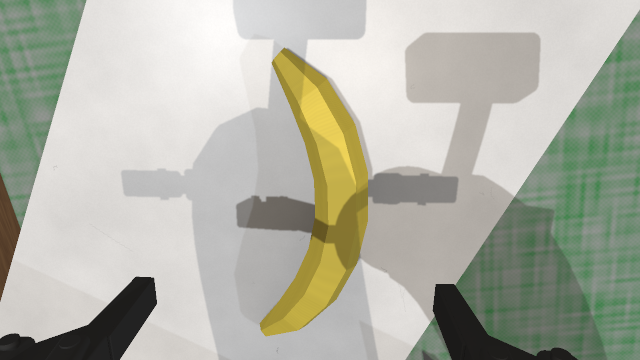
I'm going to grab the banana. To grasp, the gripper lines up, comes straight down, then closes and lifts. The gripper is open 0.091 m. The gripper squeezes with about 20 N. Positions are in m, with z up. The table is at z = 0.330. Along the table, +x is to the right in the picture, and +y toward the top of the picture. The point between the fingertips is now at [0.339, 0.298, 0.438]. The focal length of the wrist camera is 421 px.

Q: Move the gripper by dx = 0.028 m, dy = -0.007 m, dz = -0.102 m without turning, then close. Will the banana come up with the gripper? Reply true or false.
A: true

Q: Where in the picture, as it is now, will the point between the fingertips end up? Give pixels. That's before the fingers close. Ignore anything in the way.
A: [358, 204]
